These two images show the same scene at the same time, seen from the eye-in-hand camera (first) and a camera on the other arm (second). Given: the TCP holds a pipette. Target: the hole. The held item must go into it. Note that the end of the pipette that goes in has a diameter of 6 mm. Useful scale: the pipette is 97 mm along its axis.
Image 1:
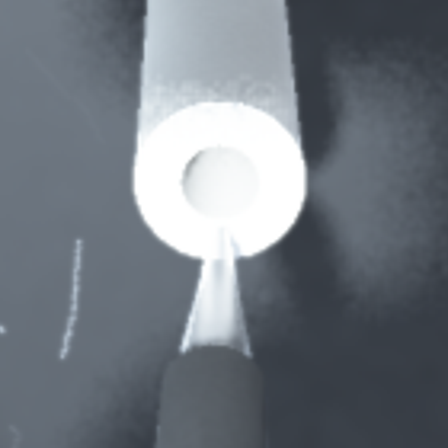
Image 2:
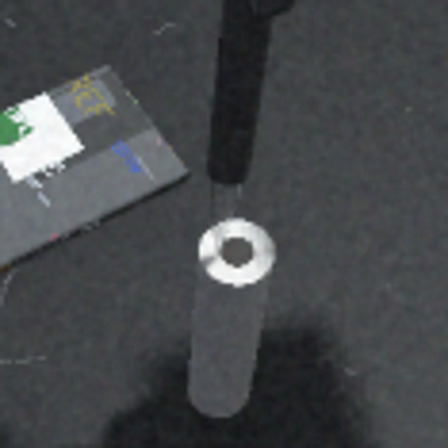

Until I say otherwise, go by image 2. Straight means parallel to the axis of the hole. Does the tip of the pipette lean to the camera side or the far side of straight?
It leans to the camera side, by 2.1°.
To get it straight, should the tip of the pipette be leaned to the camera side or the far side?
Lean it 2.1° to the far side.
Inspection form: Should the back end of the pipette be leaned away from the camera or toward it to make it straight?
The back end should be leaned 2.1° toward the camera.
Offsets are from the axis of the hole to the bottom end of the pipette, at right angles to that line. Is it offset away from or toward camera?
Toward
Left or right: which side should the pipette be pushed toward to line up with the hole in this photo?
right
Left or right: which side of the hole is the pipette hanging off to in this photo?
left
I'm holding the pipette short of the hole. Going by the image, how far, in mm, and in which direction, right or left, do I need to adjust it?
3.5 mm, right
